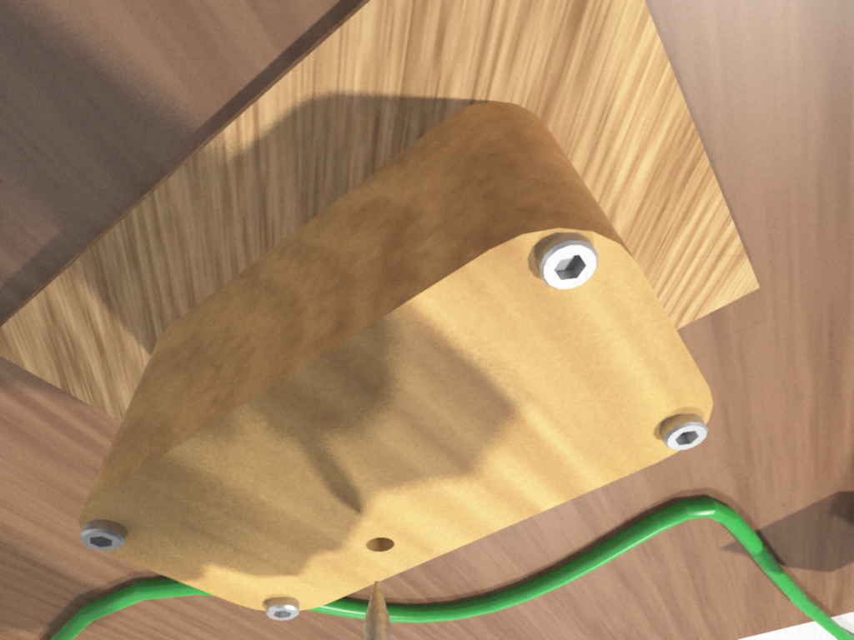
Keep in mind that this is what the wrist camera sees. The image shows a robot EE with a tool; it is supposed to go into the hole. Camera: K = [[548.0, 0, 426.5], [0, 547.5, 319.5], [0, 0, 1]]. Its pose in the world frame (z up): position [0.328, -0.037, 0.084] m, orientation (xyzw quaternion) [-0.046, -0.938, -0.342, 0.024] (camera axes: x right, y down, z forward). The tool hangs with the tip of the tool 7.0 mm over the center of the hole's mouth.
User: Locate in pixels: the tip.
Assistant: (376, 581)
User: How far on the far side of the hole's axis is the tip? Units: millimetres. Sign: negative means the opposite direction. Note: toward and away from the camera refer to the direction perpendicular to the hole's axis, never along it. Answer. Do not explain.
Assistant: -2.7
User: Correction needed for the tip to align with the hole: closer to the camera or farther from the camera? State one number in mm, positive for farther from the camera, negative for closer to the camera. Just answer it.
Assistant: 2.7
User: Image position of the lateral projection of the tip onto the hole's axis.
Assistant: (380, 589)
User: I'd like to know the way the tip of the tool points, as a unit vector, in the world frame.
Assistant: [0.00, 0.00, -1.00]
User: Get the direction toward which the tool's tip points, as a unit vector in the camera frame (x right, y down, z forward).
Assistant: [-0.08, -0.64, 0.76]
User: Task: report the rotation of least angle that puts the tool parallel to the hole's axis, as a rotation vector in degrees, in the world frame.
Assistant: [0, 0, 0]
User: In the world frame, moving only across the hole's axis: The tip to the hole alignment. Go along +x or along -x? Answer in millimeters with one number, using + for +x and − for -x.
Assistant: -0.2
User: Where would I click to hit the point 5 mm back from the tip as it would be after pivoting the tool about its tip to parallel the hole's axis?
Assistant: (377, 617)
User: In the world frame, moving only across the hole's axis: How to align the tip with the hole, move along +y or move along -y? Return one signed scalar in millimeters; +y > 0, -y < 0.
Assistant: 2.7
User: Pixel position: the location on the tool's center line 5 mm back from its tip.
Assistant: (377, 617)
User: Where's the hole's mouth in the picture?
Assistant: (380, 544)
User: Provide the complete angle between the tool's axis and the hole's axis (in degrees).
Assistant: 0.0
